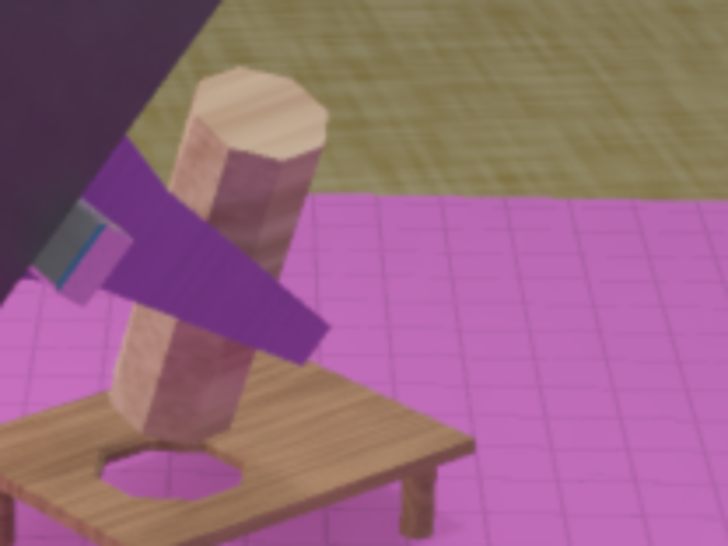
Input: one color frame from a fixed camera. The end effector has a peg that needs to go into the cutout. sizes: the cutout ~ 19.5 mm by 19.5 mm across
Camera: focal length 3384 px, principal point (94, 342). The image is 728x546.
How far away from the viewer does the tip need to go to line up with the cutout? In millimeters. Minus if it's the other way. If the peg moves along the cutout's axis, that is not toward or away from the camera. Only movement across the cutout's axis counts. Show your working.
Tip at (171, 398), cutout at (171, 465)
Gap along the axis ≈ 10.2 mm
Pushed straight in, it lands at (170, 465)
Its miss has a component of 0.2 px away from the viewer
Scale that way ≈ 3.05 px/mm
Offset = 0.2 / 3.05 = 0.1 mm
Answer: -0.1
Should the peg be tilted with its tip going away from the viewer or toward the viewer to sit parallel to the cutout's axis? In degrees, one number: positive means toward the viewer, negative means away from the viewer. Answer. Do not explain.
19
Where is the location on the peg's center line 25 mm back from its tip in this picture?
(213, 264)
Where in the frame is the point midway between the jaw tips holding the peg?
(243, 287)
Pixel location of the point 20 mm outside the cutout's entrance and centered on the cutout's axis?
(173, 332)
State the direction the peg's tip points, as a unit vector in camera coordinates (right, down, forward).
[-0.21, 0.72, 0.66]
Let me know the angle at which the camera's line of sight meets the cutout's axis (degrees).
65
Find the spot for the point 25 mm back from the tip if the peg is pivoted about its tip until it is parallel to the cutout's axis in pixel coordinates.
(174, 228)
